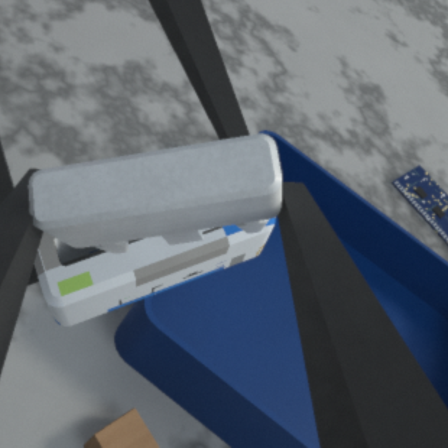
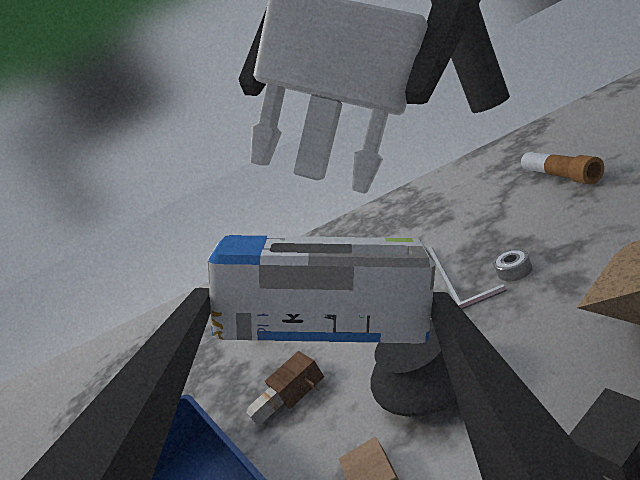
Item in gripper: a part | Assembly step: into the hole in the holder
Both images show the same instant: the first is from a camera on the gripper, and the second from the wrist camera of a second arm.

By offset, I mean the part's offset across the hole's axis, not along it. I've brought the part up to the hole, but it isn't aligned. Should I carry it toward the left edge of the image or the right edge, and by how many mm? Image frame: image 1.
The left edge, 11.3 mm
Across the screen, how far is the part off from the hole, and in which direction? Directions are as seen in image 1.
11.3 mm to the right
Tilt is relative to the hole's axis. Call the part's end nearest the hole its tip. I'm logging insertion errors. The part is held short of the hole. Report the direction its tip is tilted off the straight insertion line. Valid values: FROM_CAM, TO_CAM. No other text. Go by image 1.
FROM_CAM
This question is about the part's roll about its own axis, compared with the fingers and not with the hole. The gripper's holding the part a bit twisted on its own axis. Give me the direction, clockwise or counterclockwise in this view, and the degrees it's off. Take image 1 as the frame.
Counterclockwise, 10.3°
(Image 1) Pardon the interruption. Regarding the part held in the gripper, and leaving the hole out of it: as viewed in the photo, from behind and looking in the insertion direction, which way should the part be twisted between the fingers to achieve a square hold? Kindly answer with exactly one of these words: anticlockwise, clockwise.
clockwise
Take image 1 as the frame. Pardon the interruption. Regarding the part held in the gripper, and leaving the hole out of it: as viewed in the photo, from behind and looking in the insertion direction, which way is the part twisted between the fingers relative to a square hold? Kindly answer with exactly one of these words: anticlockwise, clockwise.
anticlockwise
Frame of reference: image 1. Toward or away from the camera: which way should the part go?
Away from the camera
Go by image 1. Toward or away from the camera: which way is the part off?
Toward the camera
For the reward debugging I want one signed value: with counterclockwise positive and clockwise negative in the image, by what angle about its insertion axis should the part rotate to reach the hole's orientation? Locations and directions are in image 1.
14.0°
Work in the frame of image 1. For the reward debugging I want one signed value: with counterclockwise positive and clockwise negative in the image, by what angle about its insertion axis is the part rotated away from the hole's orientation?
-14.0°
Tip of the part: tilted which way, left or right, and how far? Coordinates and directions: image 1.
9.5° to the right
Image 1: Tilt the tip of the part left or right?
Left
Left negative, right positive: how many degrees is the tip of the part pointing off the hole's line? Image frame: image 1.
9.5°
